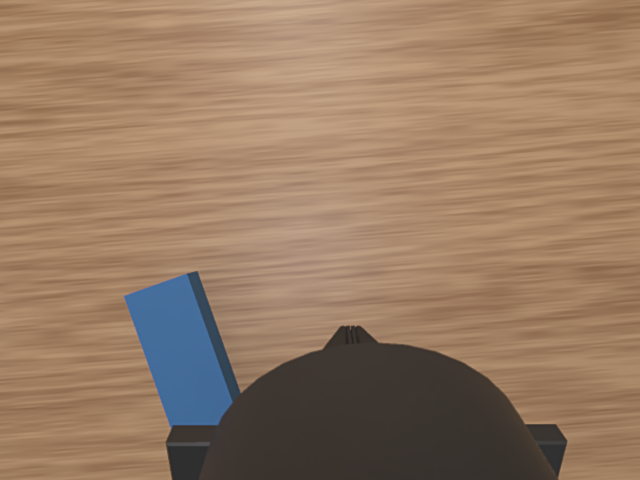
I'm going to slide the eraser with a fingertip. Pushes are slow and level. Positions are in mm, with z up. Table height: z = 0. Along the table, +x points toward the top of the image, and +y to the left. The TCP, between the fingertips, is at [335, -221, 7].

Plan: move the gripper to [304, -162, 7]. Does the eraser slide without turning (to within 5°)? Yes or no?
No
